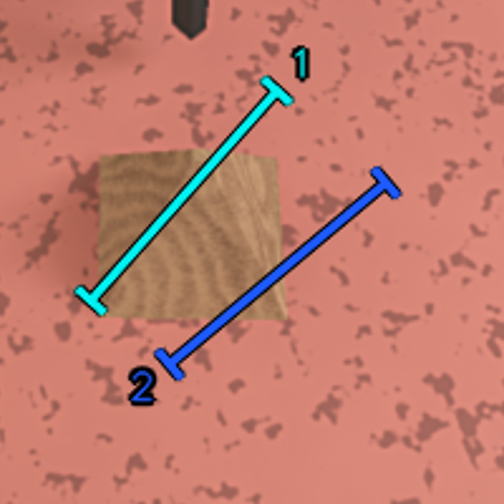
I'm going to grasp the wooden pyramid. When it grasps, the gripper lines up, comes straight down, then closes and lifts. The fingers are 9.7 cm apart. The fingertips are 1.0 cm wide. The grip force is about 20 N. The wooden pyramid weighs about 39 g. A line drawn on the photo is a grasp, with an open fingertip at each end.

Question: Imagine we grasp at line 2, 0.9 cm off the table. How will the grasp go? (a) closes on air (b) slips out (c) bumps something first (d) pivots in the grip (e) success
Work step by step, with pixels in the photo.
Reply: Open fingertips: (169, 364) and (385, 182)
Way in: clear.
The fingers overlap it by 1.0 cm from their tips.
They meet a corner or a slope.
That's too steep for friction to hold.
Answer: b
